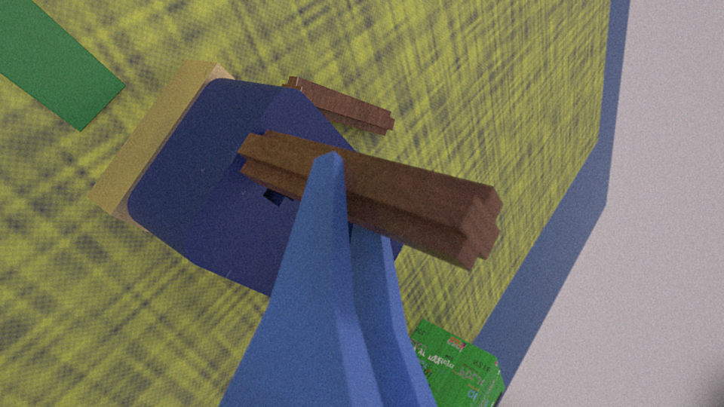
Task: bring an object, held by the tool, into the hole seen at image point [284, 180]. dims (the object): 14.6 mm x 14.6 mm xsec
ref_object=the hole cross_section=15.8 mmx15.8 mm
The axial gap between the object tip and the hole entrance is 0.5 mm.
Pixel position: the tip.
[260, 156]

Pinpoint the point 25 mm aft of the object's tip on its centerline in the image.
[315, 174]

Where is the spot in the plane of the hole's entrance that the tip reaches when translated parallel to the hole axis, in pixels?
[259, 155]

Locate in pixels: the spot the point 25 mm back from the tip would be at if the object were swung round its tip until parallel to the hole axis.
[318, 175]

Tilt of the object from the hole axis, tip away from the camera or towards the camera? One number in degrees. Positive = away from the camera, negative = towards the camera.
2

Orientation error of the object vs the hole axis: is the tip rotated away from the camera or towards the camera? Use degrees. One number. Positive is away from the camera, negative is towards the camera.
2

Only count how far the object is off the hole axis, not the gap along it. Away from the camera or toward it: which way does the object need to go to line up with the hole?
away

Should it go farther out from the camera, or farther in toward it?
Farther out from the camera, 11.6 mm.

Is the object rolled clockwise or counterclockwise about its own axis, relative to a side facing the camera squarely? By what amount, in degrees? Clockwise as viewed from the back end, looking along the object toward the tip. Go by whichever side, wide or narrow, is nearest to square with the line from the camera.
17° clockwise

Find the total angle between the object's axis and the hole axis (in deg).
2
